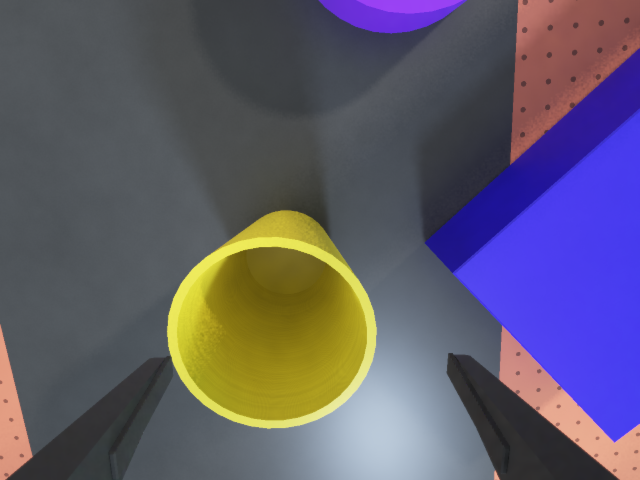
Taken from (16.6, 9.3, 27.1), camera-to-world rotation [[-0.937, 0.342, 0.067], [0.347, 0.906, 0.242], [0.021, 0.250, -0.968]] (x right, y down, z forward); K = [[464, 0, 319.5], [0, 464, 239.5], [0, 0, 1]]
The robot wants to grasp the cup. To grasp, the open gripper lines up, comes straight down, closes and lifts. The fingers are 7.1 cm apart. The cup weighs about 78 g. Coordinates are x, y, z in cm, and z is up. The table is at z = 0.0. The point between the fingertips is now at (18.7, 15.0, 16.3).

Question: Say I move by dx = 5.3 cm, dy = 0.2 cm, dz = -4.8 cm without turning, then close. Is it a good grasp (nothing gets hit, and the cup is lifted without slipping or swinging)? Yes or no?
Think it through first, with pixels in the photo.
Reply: Open fingertips: (80, 349) and (274, 347)
Their height above the table: 11.5 cm
Way in: clear.
Between the pads: nothing. They close 0.3 cm short of it.
Answer: No

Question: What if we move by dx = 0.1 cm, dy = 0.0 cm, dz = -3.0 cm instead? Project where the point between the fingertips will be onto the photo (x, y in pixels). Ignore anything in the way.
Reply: (306, 317)

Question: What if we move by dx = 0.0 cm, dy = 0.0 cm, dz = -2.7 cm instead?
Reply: (310, 320)

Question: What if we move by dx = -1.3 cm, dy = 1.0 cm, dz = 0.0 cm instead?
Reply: (371, 379)

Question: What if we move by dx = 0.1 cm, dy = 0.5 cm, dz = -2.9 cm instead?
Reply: (311, 331)

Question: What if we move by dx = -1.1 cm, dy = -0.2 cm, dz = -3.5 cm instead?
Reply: (339, 293)

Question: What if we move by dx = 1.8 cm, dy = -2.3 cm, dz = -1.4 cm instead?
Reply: (221, 288)
